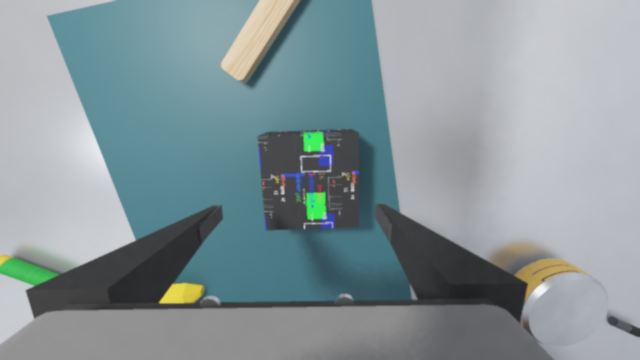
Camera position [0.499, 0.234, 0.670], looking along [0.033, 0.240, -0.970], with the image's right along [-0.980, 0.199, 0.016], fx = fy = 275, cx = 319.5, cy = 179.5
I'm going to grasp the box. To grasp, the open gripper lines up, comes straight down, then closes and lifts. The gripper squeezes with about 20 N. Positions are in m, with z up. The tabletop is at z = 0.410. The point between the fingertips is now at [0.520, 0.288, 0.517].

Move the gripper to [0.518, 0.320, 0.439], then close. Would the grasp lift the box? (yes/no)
yes

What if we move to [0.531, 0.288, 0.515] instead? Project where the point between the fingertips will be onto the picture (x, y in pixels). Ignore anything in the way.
[280, 213]

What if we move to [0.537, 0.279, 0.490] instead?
[273, 190]
